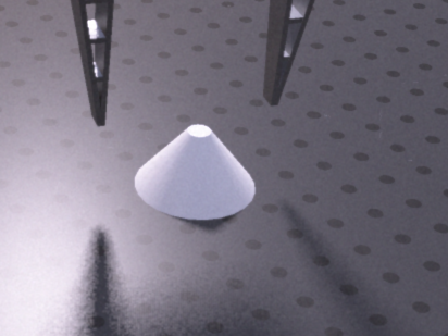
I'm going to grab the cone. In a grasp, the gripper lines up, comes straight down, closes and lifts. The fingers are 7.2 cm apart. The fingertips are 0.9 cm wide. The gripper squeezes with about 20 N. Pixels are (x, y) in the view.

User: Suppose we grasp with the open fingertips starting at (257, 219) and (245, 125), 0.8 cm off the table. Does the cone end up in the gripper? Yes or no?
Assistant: No
